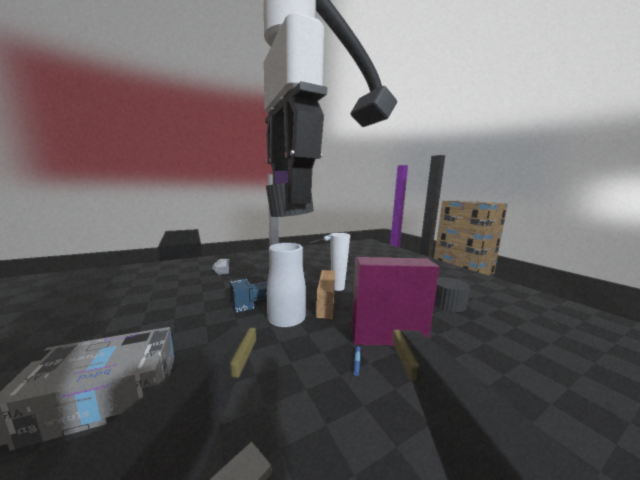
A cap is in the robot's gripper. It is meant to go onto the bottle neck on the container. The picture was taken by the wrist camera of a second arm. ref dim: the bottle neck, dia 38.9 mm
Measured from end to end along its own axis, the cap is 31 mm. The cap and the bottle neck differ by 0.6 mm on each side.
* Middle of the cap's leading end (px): [292, 213]
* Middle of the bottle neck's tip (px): [286, 246]
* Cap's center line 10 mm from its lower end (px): [291, 204]
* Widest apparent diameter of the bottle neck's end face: 32 px
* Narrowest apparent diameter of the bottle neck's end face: 8 px
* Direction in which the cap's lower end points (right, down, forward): [0.11, 0.97, 0.23]
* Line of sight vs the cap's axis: 84.0°
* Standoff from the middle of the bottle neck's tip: 41.8 mm
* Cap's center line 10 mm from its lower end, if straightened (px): [292, 203]
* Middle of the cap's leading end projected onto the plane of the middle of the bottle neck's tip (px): [292, 251]
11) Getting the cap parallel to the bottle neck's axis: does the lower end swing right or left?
Left
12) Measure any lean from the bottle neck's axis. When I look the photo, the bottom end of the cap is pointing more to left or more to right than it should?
right
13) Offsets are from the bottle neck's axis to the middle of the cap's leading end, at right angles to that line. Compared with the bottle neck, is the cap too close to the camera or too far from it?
Too close
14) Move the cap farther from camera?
Yes
